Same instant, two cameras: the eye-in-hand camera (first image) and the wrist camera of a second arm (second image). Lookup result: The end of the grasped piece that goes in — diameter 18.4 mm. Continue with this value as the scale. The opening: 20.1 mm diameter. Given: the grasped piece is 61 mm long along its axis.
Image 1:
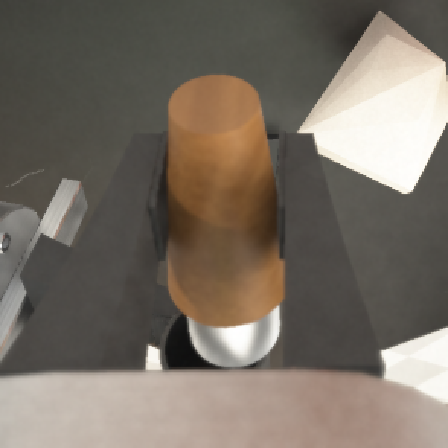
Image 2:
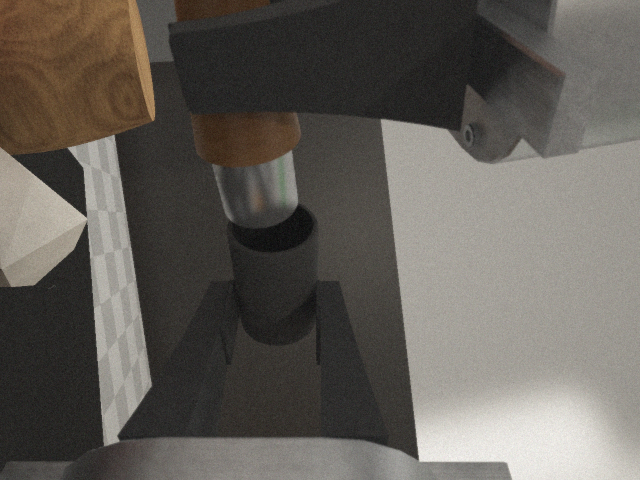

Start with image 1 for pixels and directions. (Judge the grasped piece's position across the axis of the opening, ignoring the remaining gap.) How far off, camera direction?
1.1 mm too far from the camera.
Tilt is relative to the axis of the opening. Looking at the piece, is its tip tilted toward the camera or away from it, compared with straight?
toward
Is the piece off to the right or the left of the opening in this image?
The right
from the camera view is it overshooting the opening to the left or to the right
to the right
